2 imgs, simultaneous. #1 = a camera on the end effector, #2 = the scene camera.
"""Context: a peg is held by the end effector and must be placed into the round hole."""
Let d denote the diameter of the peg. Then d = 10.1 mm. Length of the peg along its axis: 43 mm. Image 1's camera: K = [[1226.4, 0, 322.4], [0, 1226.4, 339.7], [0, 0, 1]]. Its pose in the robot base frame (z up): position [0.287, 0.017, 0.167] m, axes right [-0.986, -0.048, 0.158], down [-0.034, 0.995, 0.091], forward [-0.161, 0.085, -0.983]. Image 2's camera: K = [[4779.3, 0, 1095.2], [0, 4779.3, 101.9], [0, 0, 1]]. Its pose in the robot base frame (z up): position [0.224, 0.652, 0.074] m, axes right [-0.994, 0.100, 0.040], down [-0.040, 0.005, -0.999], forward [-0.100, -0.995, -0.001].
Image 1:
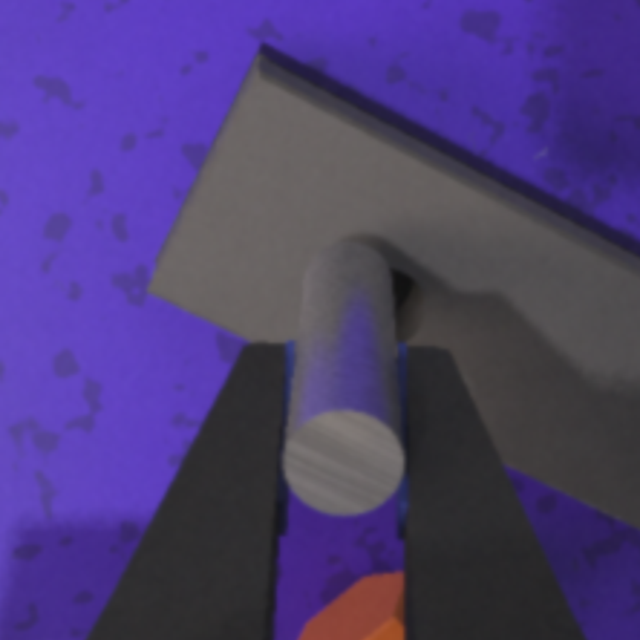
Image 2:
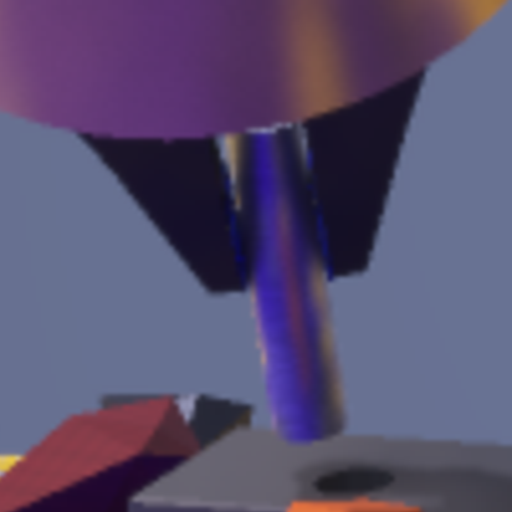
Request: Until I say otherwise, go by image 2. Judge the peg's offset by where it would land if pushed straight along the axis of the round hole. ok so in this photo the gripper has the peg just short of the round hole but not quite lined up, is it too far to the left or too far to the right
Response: too far to the left

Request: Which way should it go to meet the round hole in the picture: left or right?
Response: Right

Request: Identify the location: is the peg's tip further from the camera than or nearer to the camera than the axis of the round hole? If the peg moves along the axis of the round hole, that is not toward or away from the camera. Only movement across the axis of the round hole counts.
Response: further

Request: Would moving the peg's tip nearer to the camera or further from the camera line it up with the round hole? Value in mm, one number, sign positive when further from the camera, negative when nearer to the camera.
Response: -5.3

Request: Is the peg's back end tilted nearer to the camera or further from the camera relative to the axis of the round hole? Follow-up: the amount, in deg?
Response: nearer, 5°

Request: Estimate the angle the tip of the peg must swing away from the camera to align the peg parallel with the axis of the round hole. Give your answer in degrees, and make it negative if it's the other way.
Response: -5

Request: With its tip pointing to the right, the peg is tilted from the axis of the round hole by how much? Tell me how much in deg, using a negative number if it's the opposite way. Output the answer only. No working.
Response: 4

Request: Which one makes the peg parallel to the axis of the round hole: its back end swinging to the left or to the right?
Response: right

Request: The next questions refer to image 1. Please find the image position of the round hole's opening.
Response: (383, 308)

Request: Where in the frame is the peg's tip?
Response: (348, 282)

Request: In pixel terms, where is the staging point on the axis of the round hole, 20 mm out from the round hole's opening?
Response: (399, 364)

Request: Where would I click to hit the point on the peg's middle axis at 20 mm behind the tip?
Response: (346, 352)

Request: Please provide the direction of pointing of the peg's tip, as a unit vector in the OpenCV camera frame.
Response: [0.03, -0.40, 0.92]

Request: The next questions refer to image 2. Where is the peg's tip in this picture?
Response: (312, 426)

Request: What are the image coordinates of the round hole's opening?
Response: (353, 481)

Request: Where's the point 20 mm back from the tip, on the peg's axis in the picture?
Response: (289, 284)

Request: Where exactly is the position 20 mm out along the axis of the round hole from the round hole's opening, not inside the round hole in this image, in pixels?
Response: (341, 334)

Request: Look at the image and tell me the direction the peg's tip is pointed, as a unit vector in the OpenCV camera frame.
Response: [0.09, 0.94, 0.34]

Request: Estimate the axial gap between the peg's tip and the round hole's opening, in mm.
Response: 6.3 mm

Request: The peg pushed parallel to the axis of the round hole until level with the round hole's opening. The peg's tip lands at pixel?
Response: (316, 472)

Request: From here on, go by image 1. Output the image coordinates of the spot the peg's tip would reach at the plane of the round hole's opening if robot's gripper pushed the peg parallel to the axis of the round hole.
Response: (345, 268)

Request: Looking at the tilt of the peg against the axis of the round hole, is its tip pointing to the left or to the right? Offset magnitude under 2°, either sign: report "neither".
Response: right

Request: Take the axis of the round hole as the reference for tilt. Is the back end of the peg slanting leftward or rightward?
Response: It slants leftward.
